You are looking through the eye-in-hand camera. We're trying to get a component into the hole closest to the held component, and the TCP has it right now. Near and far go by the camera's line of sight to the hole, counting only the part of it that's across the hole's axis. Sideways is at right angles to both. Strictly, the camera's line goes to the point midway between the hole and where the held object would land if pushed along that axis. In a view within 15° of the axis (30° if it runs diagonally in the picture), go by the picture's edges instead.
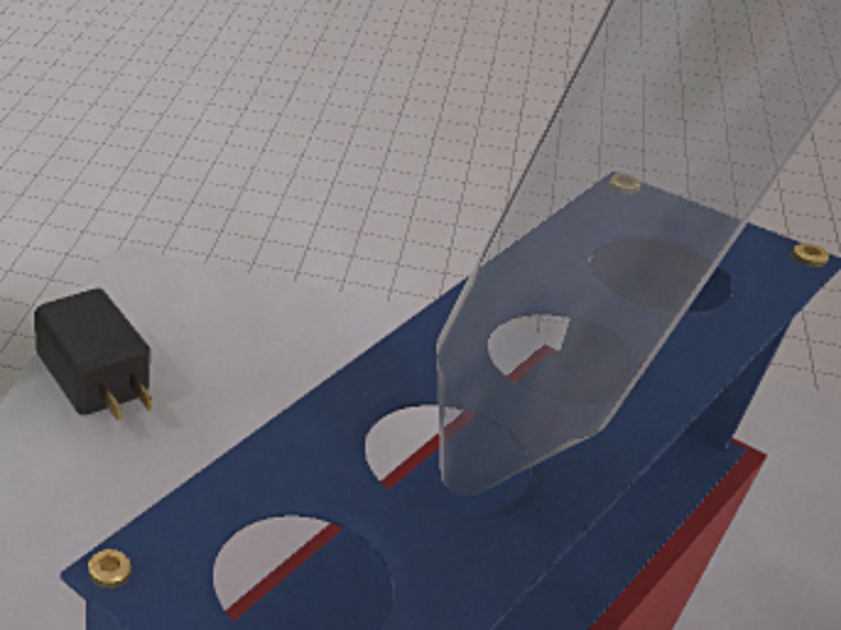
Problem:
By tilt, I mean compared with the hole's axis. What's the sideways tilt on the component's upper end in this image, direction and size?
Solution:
Right, 10°

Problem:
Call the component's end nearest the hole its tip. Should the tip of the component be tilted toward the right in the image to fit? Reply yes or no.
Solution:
yes

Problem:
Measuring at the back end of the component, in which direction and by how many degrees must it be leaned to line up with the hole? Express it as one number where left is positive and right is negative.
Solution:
+10°

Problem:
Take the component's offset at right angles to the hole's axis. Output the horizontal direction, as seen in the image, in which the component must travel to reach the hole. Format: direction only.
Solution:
left

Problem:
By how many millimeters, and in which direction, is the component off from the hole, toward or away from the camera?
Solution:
6.7 mm toward the camera

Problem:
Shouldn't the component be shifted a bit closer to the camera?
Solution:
No

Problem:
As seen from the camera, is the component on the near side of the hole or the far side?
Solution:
near
